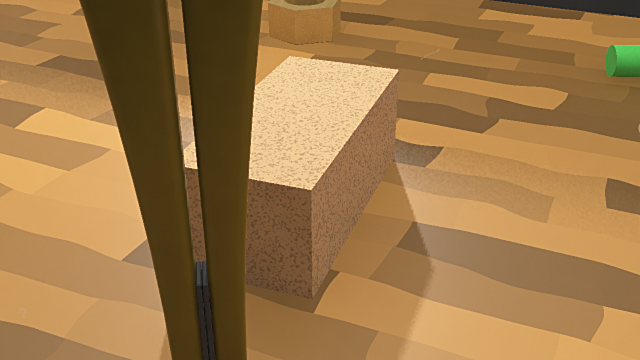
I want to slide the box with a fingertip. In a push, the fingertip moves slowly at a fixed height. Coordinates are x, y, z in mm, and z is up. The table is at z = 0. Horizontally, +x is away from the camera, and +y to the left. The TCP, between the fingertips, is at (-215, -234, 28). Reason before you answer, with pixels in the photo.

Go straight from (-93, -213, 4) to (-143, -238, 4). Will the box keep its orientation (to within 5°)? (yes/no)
Center of mass: (299, 160)
Path: (201, 179) to (257, 257)
Looking along the push, its line passes 28 mm right of the center of mass.
Pushing on the right turns it counterclockwise.
Answer: no
